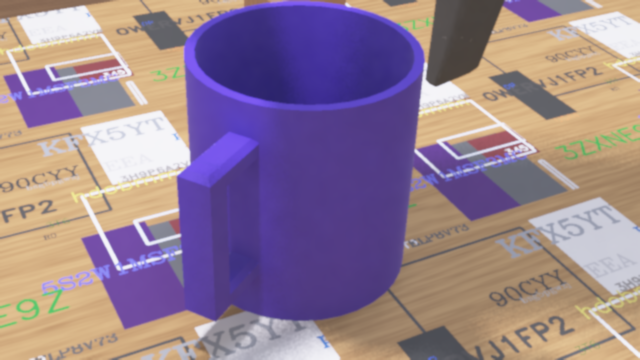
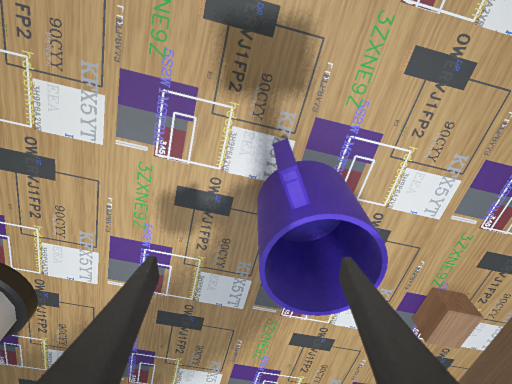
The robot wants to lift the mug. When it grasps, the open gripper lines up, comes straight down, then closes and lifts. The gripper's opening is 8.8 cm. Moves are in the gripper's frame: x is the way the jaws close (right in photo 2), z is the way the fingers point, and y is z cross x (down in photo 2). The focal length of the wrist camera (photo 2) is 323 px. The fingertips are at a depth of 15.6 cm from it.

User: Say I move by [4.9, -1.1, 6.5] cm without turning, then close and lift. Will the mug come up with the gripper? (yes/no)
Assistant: yes
